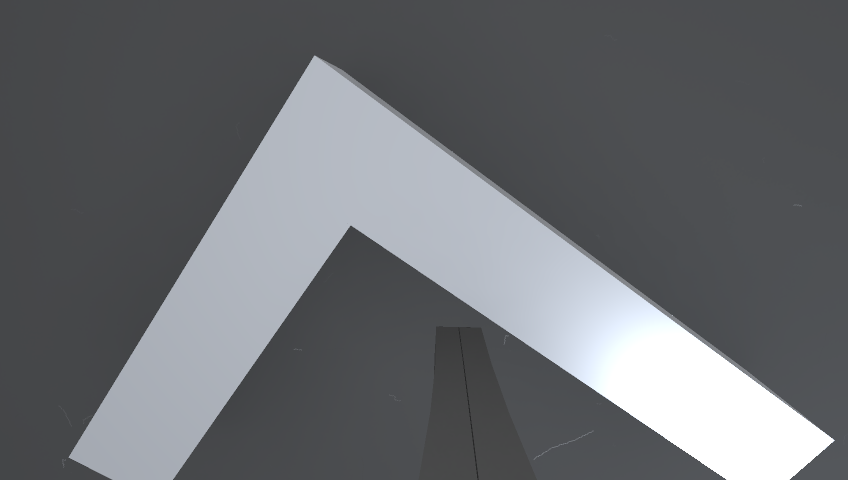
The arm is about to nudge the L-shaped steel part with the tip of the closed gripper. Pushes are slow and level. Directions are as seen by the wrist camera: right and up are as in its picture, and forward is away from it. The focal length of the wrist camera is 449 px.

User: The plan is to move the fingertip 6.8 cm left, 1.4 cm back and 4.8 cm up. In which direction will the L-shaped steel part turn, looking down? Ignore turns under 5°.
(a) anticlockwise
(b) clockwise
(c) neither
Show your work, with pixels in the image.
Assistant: The push goes from (456, 338) to (133, 120).
In the image, it goes mostly left.
The center of mass is at (430, 299). Projected to the push's height, it's at (431, 319).
The push's line passes through the center of mass.
Pushing left, through the center of mass, slides it with almost no turn.
Answer: c
